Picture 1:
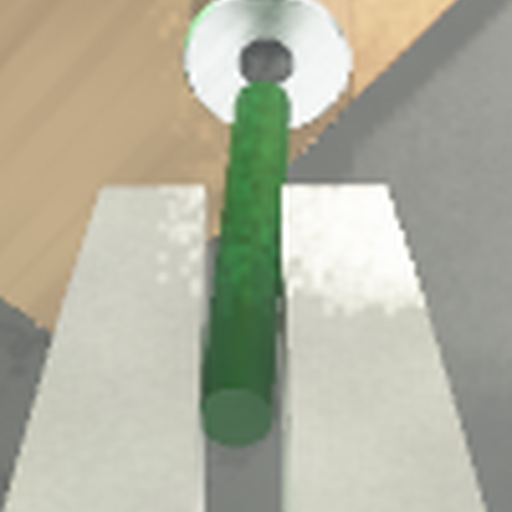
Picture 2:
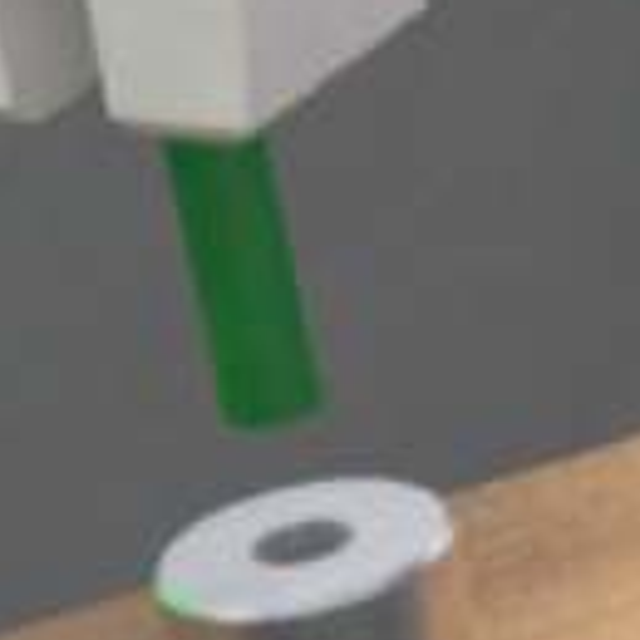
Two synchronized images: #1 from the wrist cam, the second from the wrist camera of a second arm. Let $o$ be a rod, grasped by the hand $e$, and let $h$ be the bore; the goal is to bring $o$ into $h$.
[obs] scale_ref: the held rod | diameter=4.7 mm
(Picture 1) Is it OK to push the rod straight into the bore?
Yes. It's lined up and straight, so slide it straight in.
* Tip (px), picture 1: (262, 105)
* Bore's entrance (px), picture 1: (266, 63)
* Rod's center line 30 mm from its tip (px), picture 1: (240, 352)
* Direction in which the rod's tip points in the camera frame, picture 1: [0.04, -0.40, 0.91]
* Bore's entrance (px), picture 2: (302, 542)
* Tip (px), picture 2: (274, 408)
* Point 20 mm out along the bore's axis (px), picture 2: (214, 140)
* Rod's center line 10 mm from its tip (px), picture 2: (229, 206)
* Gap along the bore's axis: 6.8 mm
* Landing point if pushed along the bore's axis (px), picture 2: (303, 542)
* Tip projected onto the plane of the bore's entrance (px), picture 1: (266, 62)
